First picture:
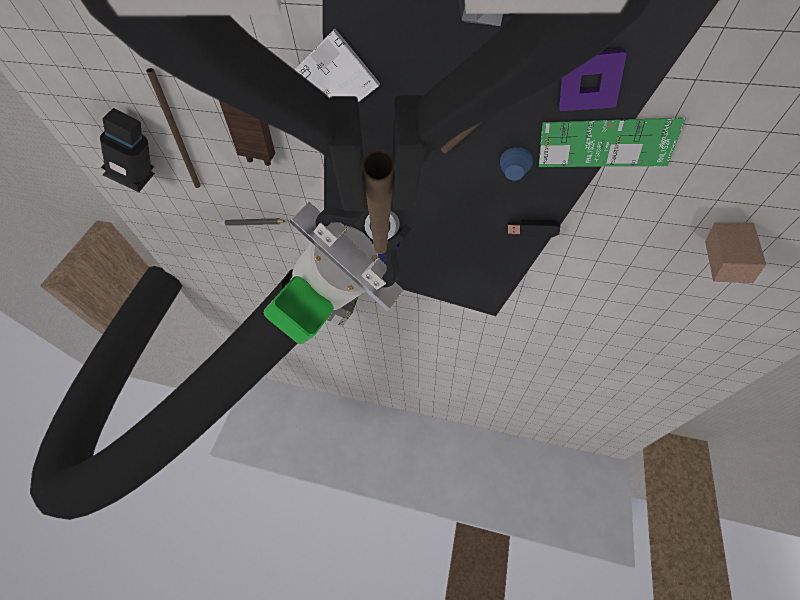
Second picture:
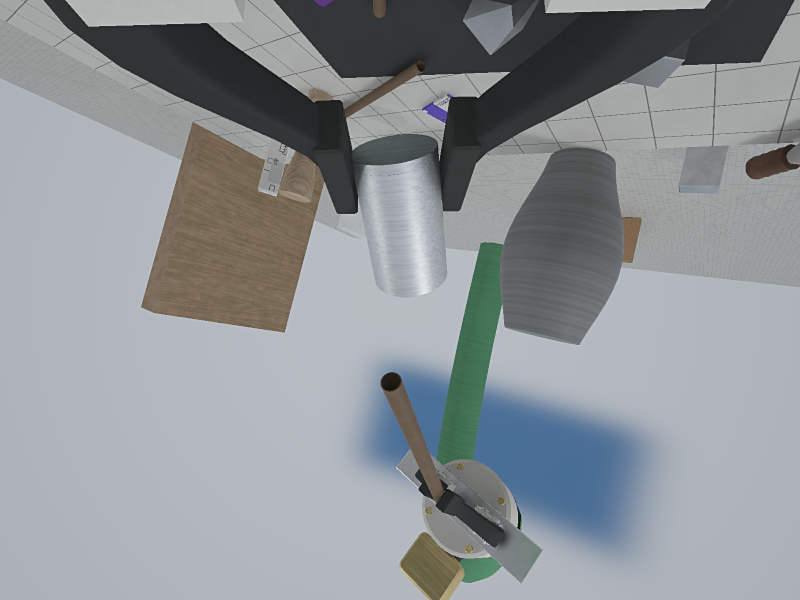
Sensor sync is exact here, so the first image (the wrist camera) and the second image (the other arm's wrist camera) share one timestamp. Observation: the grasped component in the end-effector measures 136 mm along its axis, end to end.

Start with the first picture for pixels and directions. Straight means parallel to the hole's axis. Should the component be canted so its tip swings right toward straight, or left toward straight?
Right

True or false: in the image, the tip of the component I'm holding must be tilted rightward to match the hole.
True

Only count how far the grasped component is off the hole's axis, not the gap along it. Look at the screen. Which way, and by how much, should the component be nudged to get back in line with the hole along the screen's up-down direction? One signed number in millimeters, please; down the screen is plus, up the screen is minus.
-10.4 mm

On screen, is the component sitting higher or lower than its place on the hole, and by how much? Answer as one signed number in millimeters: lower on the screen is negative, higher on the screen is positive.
-10.4 mm

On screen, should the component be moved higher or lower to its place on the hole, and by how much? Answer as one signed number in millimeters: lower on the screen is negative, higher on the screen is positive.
+10.4 mm

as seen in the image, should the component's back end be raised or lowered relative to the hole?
it should be lowered.

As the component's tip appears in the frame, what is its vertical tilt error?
Tip tilted down

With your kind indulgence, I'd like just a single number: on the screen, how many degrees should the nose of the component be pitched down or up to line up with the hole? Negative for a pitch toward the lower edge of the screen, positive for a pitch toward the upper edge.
+12°

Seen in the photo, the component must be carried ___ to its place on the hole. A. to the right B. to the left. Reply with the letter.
B

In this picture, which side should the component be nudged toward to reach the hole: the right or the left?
It should be nudged toward the left.

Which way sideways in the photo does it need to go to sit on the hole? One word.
left
